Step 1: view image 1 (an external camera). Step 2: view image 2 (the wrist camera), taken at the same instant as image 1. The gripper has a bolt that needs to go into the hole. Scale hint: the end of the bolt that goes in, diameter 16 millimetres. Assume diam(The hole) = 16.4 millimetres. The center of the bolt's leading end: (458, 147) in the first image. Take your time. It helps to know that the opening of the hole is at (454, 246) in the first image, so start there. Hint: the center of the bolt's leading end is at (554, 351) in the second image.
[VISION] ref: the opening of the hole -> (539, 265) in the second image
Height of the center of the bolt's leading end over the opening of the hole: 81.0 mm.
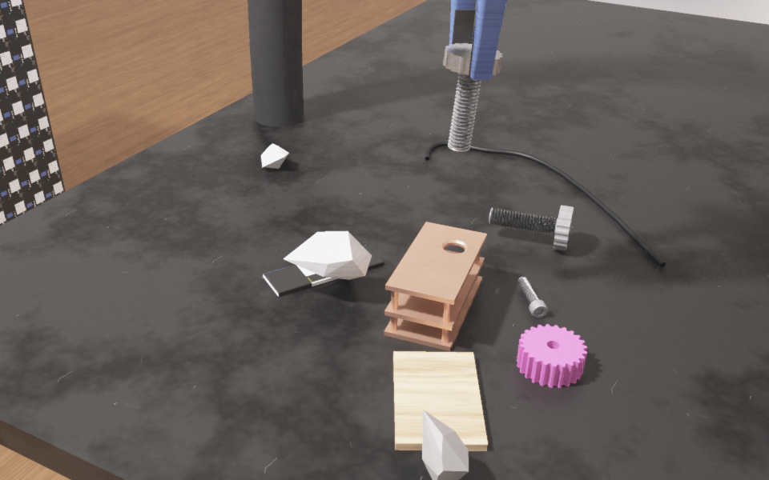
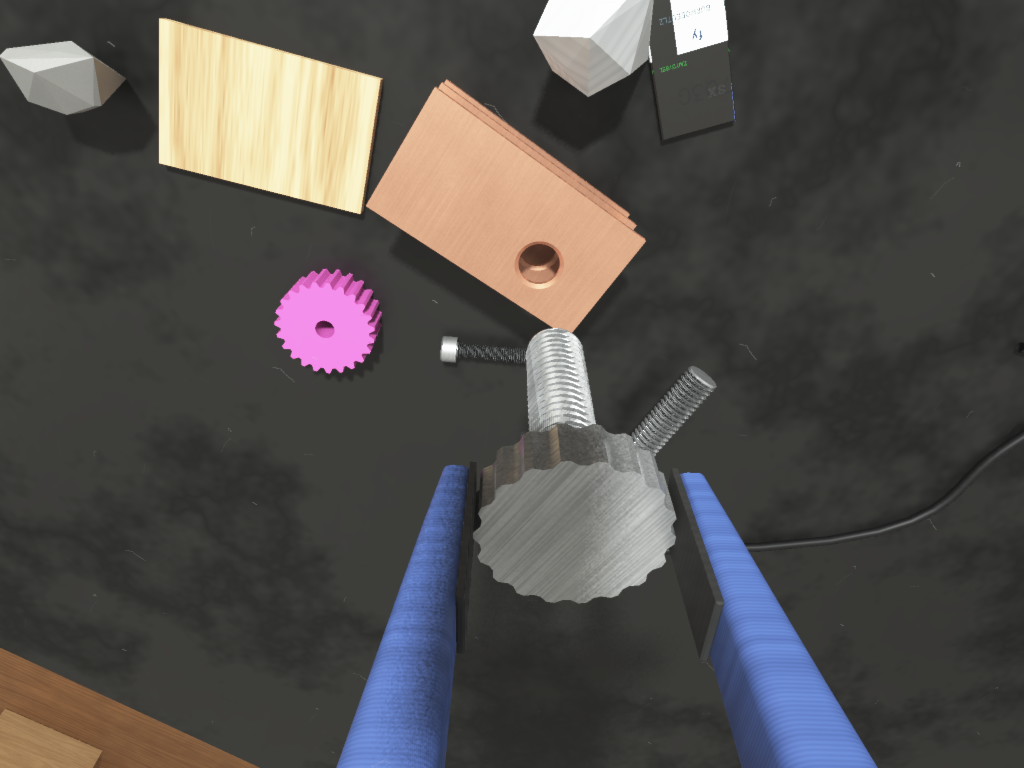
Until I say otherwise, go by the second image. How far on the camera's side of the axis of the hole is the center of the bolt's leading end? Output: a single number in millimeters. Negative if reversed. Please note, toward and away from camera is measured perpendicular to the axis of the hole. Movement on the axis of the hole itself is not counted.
2.0
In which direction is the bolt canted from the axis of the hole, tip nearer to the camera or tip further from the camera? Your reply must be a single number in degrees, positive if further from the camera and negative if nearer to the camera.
-5.0
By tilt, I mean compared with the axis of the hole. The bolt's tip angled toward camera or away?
toward
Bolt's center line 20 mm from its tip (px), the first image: (462, 120)
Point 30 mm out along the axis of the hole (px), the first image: (457, 212)
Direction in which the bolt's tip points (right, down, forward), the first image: [-0.10, 0.87, 0.49]
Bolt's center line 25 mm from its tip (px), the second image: (560, 403)
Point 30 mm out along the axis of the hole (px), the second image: (541, 293)
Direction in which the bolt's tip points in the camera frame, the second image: [0.00, -0.54, 0.84]
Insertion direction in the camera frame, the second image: [0.01, -0.47, 0.88]
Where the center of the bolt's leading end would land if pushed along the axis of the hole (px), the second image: (543, 260)
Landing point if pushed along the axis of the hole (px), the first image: (451, 245)
